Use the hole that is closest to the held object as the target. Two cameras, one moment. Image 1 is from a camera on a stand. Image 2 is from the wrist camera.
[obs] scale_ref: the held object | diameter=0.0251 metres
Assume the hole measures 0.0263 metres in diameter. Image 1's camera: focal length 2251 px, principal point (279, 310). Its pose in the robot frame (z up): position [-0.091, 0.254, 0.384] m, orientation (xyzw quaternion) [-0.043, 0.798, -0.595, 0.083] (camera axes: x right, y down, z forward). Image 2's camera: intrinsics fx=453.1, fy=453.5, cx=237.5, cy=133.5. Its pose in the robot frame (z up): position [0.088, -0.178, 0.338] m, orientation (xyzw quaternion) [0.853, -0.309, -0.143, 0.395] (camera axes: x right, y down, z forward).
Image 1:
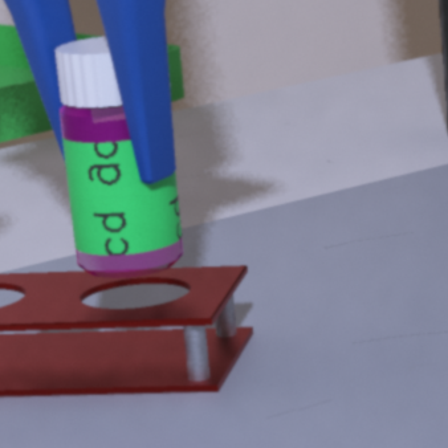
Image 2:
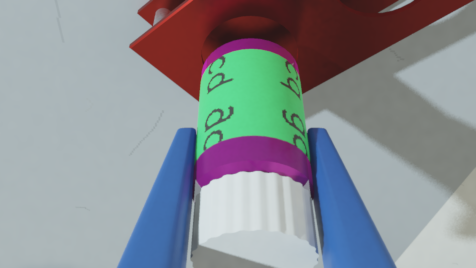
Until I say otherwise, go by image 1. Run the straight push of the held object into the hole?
Yes. It's lined up and straight, so guide it straight in.
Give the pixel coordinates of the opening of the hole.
(135, 292)
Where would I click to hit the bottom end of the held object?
(131, 265)
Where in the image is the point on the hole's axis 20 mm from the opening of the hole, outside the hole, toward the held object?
(126, 210)
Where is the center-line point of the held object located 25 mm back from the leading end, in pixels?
(120, 161)
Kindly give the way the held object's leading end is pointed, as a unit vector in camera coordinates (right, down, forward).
[0.09, 0.95, 0.28]
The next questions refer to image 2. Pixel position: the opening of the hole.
(249, 56)
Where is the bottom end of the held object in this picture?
(250, 72)
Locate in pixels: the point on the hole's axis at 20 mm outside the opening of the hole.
(251, 110)
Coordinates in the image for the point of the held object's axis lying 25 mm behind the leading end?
(251, 146)
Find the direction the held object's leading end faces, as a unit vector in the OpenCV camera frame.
[0.00, -0.76, 0.65]
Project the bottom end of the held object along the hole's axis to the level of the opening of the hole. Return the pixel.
(249, 55)
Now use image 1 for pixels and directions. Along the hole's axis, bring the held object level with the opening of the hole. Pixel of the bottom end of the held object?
(134, 293)
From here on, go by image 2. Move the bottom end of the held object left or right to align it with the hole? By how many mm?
0.0 mm
